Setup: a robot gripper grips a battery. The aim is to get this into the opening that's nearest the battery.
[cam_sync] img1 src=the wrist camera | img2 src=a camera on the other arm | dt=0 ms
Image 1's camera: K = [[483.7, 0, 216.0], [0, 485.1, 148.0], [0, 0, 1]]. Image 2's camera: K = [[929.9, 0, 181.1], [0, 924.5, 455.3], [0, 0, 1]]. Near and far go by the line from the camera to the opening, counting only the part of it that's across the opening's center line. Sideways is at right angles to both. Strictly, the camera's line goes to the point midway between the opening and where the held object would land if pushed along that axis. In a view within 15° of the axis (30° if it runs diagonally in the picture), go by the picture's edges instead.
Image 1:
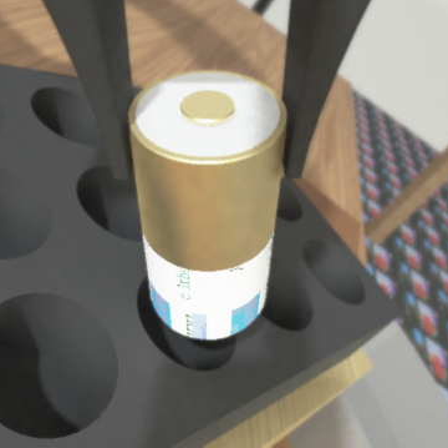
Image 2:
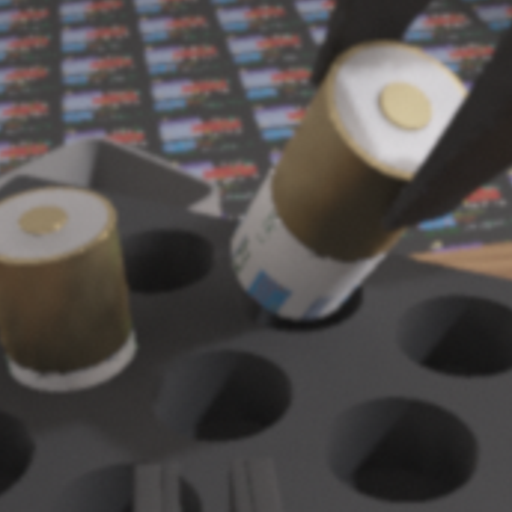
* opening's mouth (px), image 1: (188, 315)
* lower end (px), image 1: (208, 285)
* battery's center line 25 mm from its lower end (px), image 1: (208, 226)
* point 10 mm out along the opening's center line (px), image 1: (206, 294)
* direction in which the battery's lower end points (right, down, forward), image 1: [-0.01, 0.77, 0.63]
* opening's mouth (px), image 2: (299, 294)
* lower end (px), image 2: (292, 261)
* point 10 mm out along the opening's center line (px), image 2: (299, 262)
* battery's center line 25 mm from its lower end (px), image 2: (331, 208)
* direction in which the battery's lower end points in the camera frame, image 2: [-0.26, 0.31, 0.92]
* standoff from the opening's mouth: 11.2 mm
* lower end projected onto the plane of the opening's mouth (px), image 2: (292, 297)
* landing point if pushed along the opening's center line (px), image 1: (188, 308)

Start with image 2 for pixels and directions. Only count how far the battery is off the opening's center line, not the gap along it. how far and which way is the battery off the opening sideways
2.0 mm left

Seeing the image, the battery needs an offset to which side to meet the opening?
The right

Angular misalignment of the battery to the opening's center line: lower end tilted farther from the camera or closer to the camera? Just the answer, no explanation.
farther

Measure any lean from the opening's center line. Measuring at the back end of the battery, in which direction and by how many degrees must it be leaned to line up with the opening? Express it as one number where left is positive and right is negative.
+21°

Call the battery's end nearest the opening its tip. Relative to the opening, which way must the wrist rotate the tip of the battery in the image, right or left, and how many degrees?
Right, 21 degrees
